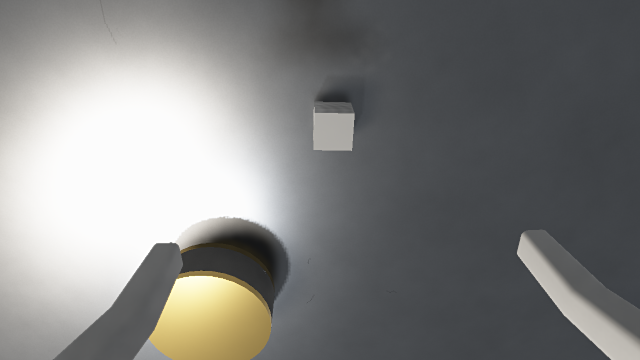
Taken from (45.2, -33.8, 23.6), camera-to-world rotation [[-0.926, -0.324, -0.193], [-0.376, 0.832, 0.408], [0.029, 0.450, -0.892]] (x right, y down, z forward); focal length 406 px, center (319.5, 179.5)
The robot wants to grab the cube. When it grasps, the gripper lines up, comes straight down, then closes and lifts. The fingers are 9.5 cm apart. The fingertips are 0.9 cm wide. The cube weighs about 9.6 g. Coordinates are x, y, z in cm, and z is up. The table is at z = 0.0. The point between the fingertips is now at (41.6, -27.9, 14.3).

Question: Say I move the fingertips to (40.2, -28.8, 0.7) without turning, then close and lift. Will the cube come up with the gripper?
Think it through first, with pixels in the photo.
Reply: Open fingertips: (274, 105) and (437, 100)
Their height above the table: 0.7 cm
Way in: clear.
The fingers overlap it by 1.5 cm from their tips.
They meet a corner or a slope.
That's too steep for friction to hold.
Answer: No
